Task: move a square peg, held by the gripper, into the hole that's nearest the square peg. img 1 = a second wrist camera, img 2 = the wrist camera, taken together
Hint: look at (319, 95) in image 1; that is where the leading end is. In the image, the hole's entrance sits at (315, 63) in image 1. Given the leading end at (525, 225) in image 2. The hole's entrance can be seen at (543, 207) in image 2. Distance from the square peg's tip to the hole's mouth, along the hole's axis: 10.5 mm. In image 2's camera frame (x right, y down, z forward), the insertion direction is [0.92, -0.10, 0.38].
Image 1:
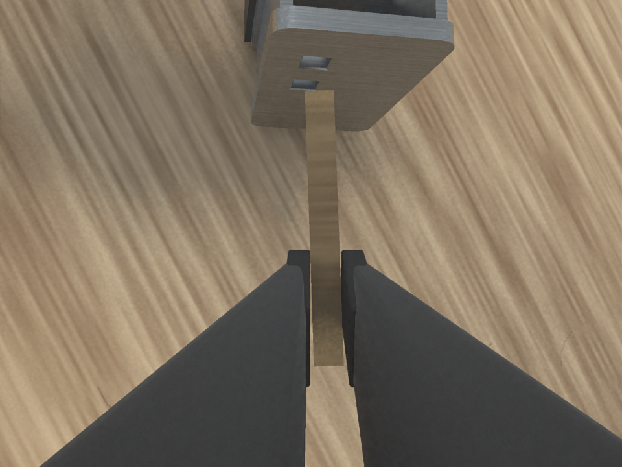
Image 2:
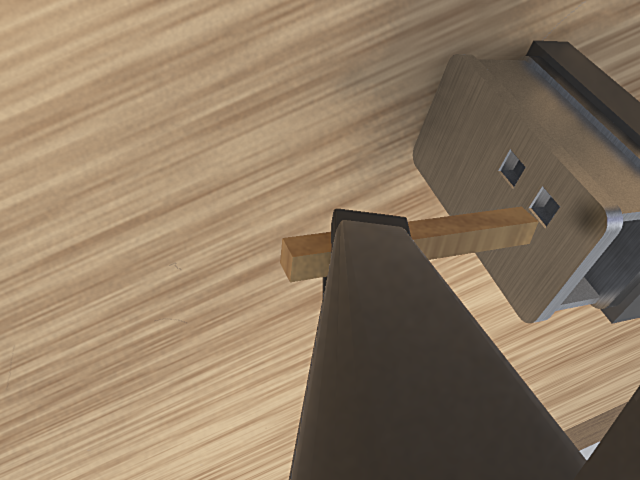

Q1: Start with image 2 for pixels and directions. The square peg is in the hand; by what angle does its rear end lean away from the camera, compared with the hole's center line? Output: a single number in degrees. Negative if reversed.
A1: 1.4
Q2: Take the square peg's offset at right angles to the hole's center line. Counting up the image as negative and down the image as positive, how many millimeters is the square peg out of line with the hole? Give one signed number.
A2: +4.1 mm
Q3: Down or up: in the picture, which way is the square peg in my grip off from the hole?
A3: down
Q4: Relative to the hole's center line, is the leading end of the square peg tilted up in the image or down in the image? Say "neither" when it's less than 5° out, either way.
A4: neither
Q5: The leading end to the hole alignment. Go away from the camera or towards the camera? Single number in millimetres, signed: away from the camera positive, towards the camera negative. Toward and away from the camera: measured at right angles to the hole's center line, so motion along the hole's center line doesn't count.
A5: 3.9
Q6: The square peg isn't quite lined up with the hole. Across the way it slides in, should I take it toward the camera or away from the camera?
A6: away
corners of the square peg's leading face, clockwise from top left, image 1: (304, 90), (333, 90), (332, 99), (305, 100)
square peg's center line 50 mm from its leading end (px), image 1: (326, 296)
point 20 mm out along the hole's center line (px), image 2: (484, 213)
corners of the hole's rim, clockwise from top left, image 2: (542, 188), (558, 206), (545, 226), (529, 208)
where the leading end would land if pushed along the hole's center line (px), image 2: (556, 221)
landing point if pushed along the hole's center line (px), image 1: (319, 54)
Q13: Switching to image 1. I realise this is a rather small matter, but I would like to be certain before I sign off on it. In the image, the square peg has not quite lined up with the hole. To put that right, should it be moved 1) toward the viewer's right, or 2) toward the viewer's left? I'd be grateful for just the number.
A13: 2
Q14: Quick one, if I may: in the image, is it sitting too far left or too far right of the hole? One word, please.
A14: right
